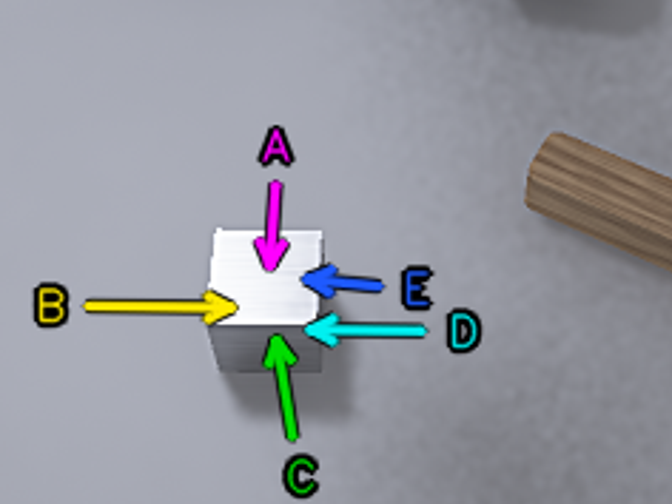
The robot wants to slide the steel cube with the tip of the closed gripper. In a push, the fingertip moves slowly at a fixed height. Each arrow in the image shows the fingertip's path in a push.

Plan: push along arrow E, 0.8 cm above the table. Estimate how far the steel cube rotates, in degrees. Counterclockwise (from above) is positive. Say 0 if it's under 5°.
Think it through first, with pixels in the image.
The push goes from (378, 286) to (308, 279).
In the image, it goes mostly left.
The center of mass is at (269, 302). Projected to the push's height, it's at (272, 314).
The push's line passes above the center of mass.
Pushing left, above the center of mass, turns it counterclockwise.
Answer: 24
